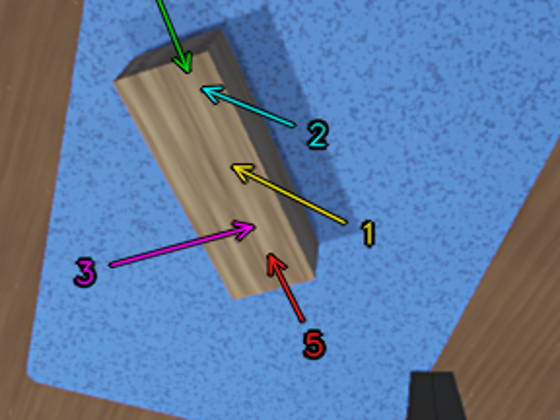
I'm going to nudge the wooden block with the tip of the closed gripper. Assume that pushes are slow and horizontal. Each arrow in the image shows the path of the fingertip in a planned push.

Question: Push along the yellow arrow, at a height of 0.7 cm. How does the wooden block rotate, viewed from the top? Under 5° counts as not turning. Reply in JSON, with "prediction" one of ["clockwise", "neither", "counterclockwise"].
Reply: {"prediction": "clockwise"}
